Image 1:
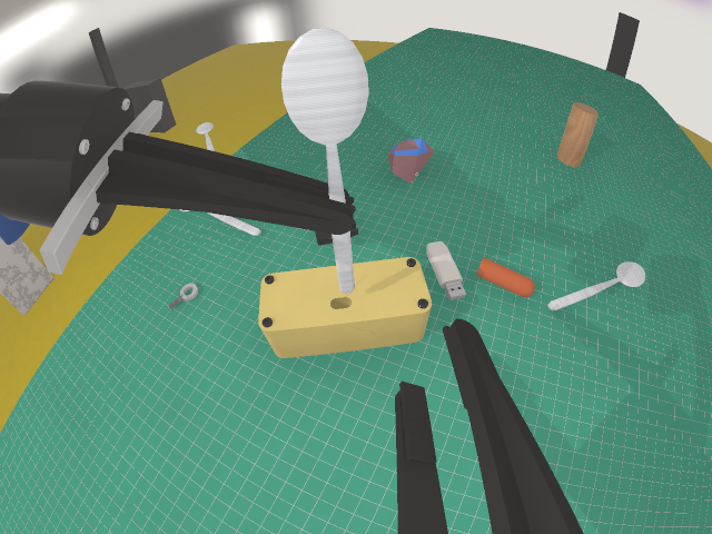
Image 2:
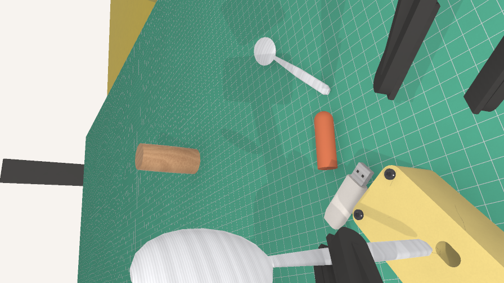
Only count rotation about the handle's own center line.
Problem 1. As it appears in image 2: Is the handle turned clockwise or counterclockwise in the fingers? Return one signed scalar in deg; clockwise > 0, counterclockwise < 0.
0
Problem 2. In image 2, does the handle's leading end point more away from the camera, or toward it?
away
